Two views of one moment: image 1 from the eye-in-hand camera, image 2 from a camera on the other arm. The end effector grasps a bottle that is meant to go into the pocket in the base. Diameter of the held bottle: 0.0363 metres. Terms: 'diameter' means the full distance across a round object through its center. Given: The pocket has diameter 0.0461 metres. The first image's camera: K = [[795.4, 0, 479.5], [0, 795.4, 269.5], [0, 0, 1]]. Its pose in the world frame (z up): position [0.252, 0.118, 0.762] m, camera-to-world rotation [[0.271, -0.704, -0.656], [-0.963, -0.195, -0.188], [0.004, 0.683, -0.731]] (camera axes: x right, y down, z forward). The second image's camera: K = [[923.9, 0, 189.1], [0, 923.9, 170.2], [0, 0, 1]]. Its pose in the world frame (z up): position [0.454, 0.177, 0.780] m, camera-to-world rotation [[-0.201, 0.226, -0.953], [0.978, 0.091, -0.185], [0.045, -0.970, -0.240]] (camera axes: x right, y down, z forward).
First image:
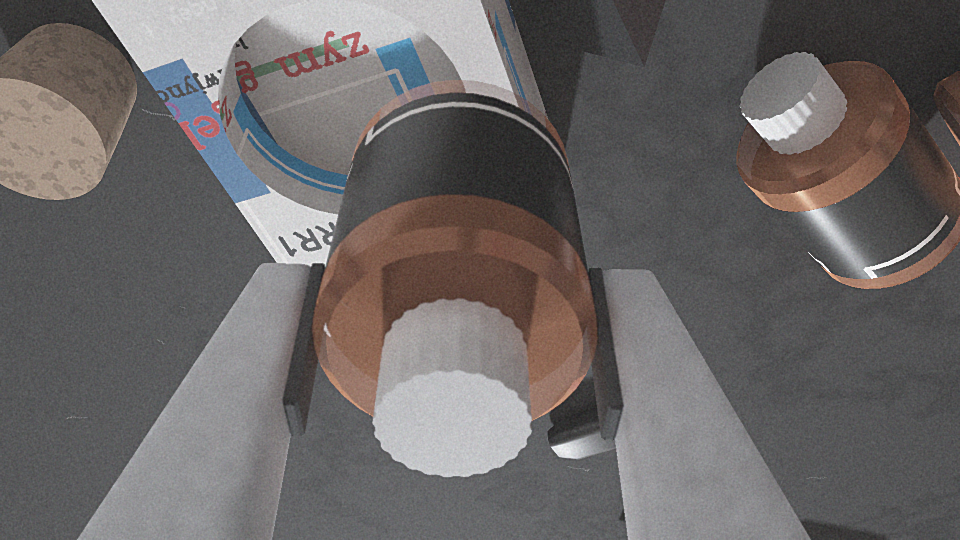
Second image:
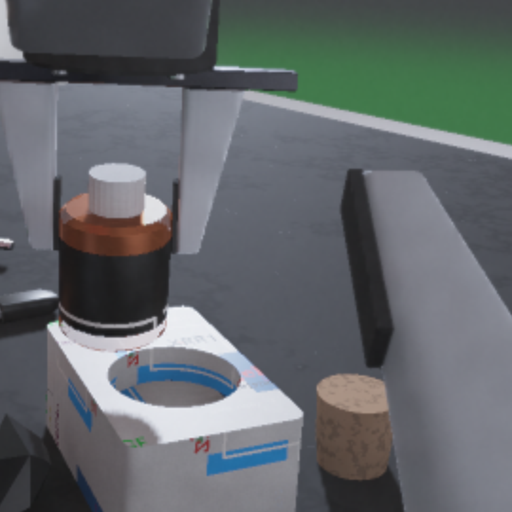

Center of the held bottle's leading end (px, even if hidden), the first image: (460, 175)
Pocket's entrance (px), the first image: (345, 119)
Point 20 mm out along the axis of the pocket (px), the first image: (331, 184)
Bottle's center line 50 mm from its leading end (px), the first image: (453, 391)
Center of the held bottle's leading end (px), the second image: (112, 327)
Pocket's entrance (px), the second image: (174, 375)
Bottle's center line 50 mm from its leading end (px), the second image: (116, 188)
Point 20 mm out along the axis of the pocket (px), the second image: (176, 320)
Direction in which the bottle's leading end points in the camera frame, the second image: [-0.05, 0.94, 0.33]
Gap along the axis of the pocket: 17.1 mm
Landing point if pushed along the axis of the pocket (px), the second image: (111, 374)
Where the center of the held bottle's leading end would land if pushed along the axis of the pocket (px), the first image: (461, 120)
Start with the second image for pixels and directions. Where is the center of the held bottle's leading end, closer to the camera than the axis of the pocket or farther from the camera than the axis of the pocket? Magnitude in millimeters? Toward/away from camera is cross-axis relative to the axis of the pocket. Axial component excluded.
Closer, 0.6 mm
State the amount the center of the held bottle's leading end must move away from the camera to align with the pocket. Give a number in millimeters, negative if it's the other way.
0.6
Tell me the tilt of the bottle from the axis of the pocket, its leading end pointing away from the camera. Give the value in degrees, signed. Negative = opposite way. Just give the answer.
5
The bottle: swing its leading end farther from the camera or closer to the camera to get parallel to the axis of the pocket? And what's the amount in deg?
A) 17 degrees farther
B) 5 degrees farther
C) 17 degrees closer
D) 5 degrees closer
D
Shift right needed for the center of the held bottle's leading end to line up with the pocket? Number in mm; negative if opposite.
21.4
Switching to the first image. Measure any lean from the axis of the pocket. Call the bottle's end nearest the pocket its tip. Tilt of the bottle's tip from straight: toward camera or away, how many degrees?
Away, 5°
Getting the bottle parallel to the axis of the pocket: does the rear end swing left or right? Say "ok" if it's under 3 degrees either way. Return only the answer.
ok
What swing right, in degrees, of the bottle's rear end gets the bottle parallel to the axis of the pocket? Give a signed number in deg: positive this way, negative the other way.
1
